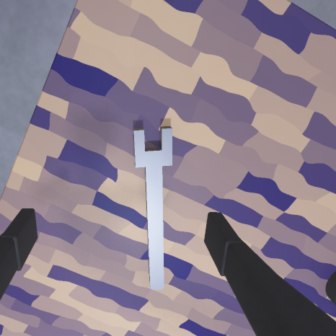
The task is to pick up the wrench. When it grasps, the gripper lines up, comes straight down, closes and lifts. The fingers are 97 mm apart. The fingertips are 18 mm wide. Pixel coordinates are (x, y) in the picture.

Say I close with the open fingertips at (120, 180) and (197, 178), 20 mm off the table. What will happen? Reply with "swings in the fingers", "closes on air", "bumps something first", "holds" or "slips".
closes on air
